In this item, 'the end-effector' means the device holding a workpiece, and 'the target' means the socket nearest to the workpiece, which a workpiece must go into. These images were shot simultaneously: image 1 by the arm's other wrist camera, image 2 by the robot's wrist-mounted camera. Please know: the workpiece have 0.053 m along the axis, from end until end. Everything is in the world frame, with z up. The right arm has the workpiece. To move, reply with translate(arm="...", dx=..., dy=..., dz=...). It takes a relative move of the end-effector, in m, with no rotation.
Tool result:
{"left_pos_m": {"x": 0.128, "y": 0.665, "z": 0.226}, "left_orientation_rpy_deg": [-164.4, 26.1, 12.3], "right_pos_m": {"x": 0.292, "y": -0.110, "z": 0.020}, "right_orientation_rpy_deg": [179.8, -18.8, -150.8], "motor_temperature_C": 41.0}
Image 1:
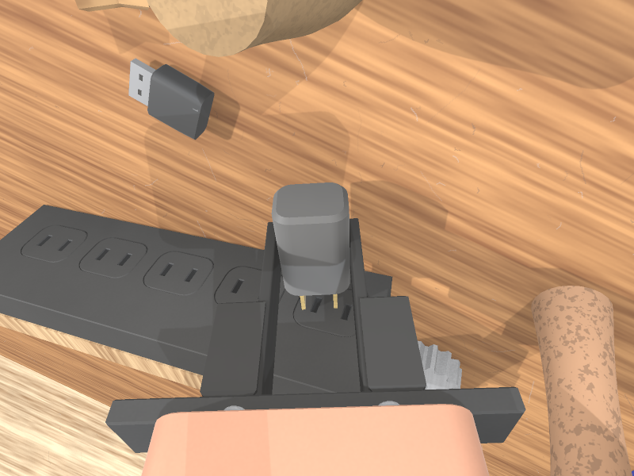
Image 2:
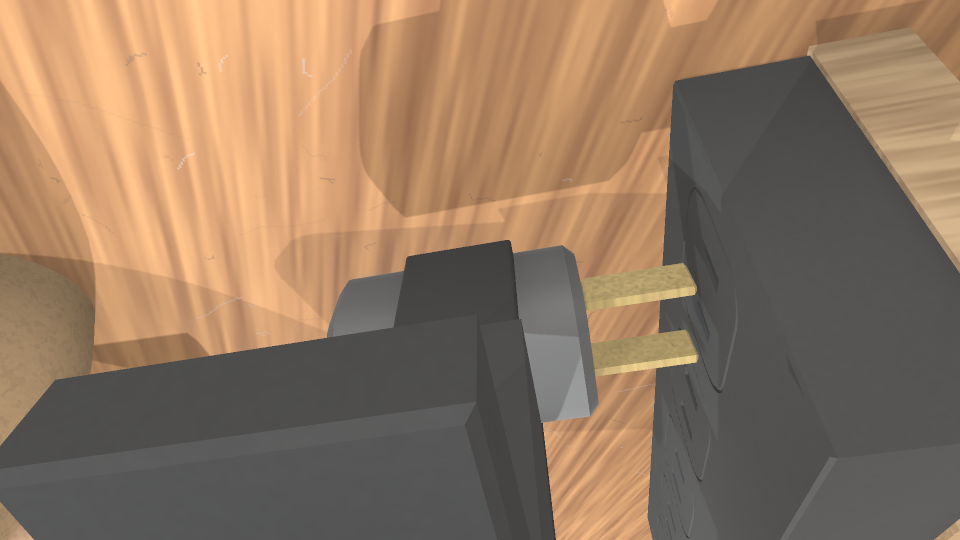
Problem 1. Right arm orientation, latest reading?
[179.8, -18.8, -150.8]
